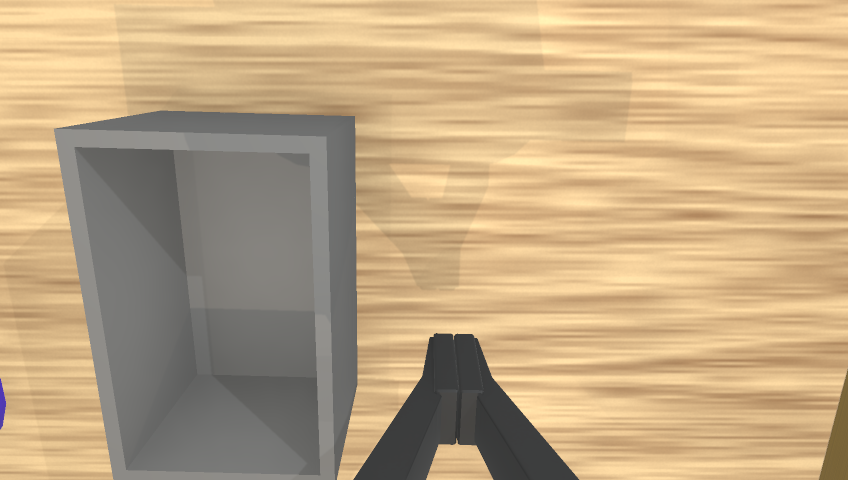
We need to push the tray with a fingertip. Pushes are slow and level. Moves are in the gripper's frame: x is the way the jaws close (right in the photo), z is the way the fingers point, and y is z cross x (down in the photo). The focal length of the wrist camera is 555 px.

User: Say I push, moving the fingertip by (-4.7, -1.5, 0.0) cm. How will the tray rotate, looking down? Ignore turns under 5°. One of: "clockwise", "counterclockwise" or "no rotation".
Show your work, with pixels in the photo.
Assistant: The push goes from (452, 356) to (294, 308).
In the photo, it goes mostly left.
The center of mass is at (247, 281). Projected to the push's height, it's at (237, 292).
The push's line passes through the center of mass.
Pushing left, through the center of mass, slides it with almost no turn.
Answer: no rotation
